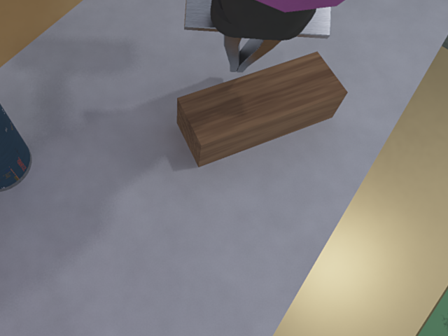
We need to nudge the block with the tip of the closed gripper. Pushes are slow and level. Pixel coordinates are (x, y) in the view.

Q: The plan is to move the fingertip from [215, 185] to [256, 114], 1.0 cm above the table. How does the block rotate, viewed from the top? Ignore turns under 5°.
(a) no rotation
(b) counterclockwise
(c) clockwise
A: c
